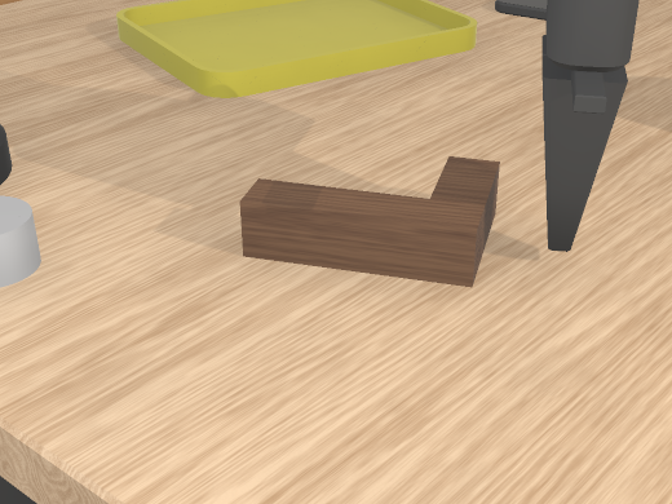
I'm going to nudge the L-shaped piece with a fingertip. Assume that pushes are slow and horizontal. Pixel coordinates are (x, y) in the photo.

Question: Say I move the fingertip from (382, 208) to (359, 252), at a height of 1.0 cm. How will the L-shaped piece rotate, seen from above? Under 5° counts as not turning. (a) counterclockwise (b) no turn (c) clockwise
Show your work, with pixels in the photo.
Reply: In the photo, it goes mostly down.
The center of mass is at (396, 223). Projected to the push's height, it's at (396, 229).
The push's line passes left of the center of mass.
Pushing down, left of the center of mass, turns it counterclockwise.
Answer: a
